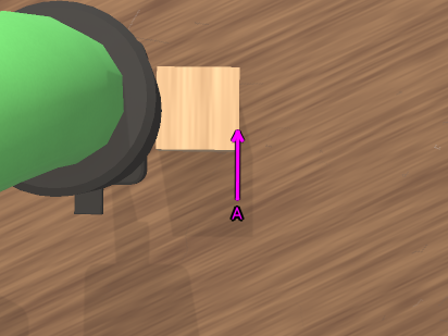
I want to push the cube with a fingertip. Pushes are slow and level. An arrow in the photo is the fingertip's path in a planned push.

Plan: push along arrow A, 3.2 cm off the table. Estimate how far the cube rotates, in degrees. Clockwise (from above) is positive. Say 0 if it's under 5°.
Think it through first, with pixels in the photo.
The push goes from (237, 198) to (237, 131).
In the photo, it goes mostly up.
The center of mass is at (197, 111).
The push's line passes right of the center of mass.
Pushing up, right of the center of mass, turns it counterclockwise.
Answer: -22
